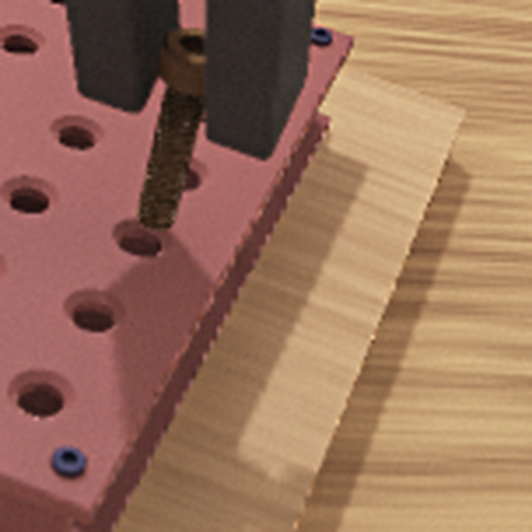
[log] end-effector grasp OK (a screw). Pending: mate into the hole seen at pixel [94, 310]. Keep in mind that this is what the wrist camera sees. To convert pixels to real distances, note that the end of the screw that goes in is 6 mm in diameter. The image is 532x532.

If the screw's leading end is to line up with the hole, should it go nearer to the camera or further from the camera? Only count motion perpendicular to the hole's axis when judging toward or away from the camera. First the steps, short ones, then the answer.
Tip at (155, 218), hole at (94, 310)
Gap along the axis ≈ 2.3 mm
Pushed straight in, it lands at (152, 230)
Its miss has a component of 89.3 px further from the camera
Scale that way ≈ 4.56 px/mm
Offset = 89.3 / 4.56 = 19.6 mm
So: Nearer

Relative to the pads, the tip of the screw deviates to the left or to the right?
Left

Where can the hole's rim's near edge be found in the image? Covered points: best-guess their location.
(91, 325)

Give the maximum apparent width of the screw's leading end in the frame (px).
39 px

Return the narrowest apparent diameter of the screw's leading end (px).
24 px

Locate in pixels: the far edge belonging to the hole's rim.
(97, 295)

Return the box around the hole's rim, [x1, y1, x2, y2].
[72, 295, 117, 326]

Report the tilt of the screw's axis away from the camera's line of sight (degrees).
51 deg

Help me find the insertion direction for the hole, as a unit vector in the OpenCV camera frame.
[-0.18, 0.64, 0.74]

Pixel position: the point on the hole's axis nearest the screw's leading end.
(96, 298)
